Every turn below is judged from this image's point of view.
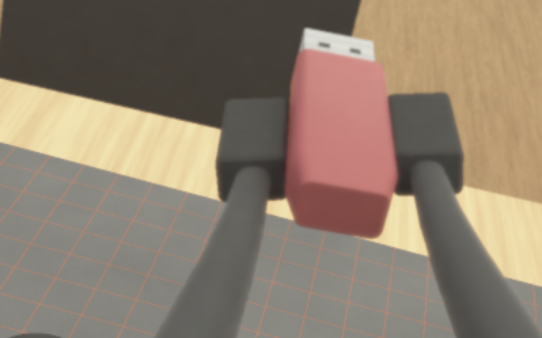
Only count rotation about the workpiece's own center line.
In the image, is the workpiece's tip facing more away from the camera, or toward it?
Away
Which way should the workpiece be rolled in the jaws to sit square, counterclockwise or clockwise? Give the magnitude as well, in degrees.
Counterclockwise, 14.3°
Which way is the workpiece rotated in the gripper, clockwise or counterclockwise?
Clockwise
